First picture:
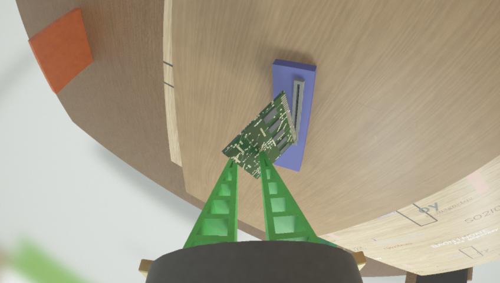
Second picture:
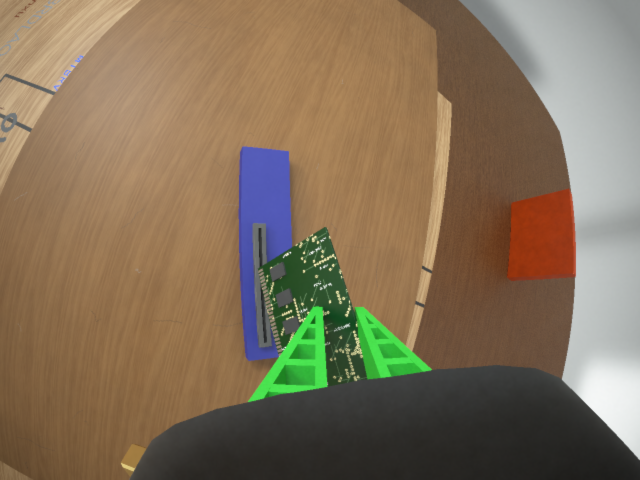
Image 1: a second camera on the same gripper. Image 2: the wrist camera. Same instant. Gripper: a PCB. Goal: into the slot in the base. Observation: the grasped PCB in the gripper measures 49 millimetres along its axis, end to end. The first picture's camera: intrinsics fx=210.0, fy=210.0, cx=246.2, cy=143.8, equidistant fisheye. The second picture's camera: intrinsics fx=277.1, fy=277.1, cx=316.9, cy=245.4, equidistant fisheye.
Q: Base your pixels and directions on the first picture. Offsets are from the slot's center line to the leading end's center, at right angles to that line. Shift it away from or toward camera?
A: Away
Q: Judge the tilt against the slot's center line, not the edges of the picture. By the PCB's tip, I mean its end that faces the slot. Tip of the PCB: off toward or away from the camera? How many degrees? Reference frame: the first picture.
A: Toward, 27°
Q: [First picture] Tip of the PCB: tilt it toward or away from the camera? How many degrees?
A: Away, 27°
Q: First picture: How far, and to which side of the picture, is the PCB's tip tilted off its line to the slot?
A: 22° to the right
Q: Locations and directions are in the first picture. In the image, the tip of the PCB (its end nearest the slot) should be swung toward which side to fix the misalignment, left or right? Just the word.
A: left
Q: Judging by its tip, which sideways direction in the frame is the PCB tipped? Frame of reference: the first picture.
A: Right
